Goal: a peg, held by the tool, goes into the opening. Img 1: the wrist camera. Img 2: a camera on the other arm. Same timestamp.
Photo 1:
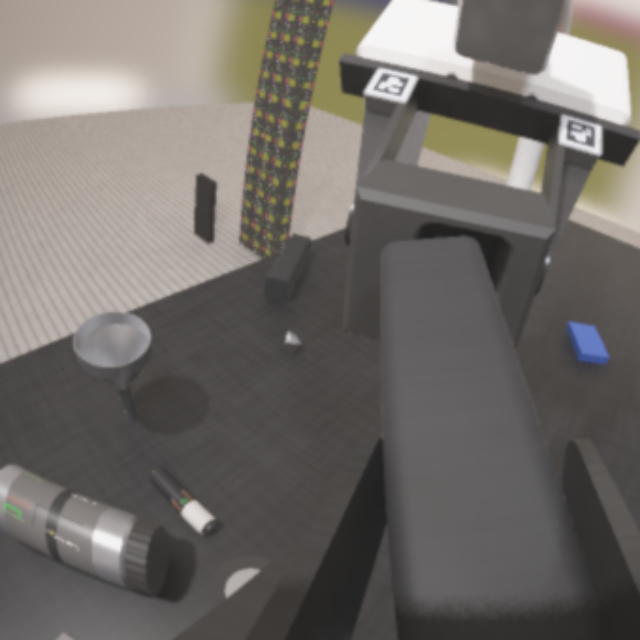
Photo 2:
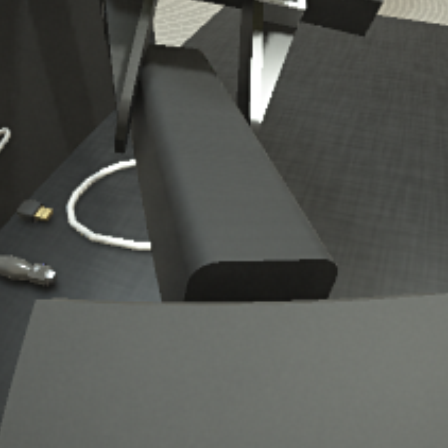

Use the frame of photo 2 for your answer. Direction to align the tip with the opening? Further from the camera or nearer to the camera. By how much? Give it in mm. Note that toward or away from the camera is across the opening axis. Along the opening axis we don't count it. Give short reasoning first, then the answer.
Photo 2: tip at [254, 317], opening at [215, 363]
Photo 1: tip at [431, 280], opening at [457, 273]
Let g be the gap along the axis, d the offset away from photo 2's camera, and s the offset to the right in photo 2
s ≈ 6.6 mm
In photo 2 it looks 7.9 mm out along the axis: 0.85 g - 0.52 d + 0.02 s = 7.9
In photo 1 it looks 2.9 mm out along the axis: 0.49 g + 0.87 d - 0.08 s = 2.9
Solving: g = 8.6 mm, d = -0.9 mm
Answer: 0.9 mm further

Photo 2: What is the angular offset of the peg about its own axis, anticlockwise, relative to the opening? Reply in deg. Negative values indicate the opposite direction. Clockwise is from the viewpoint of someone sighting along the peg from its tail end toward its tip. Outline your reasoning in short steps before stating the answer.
Across its tip, its midline runs from [179, 320] to [321, 312]
Matched to the opening, that would run from [179, 331] to [325, 301]
So it's rolled about 12° anticlockwise
Answer: +12

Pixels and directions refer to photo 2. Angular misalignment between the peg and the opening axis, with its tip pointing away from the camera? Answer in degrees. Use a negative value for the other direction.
-4

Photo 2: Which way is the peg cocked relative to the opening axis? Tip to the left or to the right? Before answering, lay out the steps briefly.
Tip at [254, 317]
50 mm back along its center line: [196, 167]
If it were straight, that would be at [243, 150]
The difference has a component of 47.0 px to the left
At about 4.06 px/mm, that's 47.0 / 4.06 = 11.6 mm
Its tail end leans asin(11.6 / 50) = 13° that way, so its tip points to the right
Answer: Right

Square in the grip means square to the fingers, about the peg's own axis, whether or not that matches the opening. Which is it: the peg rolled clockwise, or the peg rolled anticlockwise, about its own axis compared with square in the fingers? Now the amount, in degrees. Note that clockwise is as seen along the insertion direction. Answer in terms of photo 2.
1° clockwise
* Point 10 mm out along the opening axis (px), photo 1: [454, 291]
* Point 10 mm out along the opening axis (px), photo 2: [215, 314]
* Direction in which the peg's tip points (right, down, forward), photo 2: [0.28, 0.48, -0.83]
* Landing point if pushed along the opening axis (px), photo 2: [257, 359]
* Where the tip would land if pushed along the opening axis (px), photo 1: [435, 265]
